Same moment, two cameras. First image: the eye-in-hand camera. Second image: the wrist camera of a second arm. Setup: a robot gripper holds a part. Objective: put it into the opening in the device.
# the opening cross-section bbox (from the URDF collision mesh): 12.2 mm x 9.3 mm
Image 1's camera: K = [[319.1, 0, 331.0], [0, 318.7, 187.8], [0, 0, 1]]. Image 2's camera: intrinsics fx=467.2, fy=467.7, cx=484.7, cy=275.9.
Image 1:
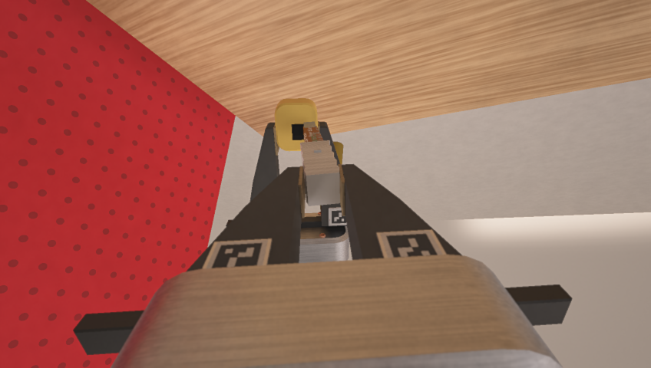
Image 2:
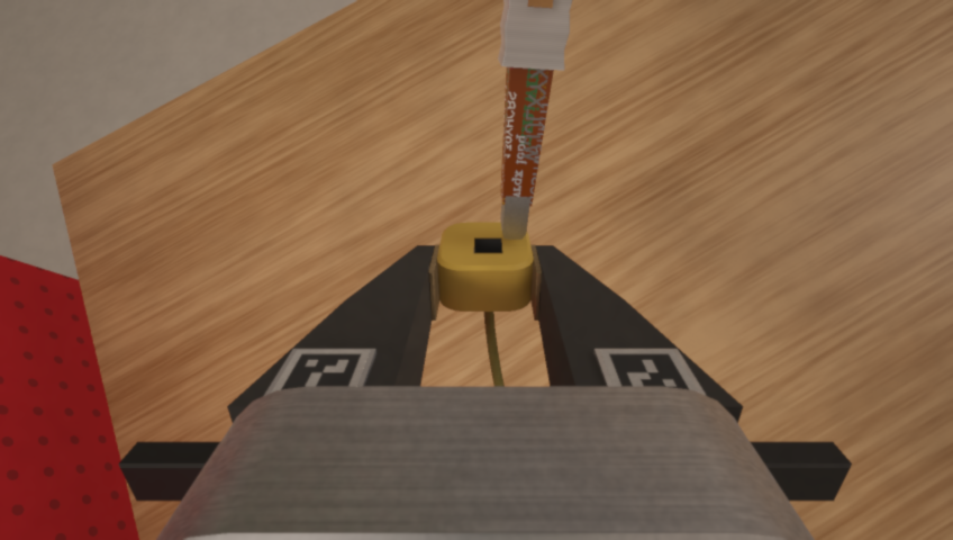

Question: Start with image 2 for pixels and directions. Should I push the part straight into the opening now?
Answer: No. Tilt the part's back end 4 deg to the left, pivoting on its tip. Move the part 7.9 mm to the left and 4.0 mm nearer to the camera. Then guide it straight in.

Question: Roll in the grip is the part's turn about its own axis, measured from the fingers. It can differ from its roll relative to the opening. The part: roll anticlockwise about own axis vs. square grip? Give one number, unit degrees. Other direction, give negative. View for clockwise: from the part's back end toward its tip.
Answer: 0

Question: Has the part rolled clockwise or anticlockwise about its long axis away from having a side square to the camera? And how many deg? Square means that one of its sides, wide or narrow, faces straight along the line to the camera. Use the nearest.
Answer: anticlockwise, 7 deg
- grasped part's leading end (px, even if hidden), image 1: (309, 127)
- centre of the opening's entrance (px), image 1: (298, 132)
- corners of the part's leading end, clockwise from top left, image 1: (304, 122), (312, 122), (313, 132), (305, 133)
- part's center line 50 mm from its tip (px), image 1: (315, 154)
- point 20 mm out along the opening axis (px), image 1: (297, 141)
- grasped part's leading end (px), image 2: (512, 234)
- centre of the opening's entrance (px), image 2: (488, 245)
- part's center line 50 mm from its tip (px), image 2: (528, 71)
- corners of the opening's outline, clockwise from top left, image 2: (474, 237), (501, 237), (502, 253), (473, 253)
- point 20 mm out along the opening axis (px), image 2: (488, 186)
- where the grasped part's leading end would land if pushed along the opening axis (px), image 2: (512, 240)
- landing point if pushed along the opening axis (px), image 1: (309, 126)

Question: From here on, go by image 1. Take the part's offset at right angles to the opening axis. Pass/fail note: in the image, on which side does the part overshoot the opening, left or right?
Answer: Right
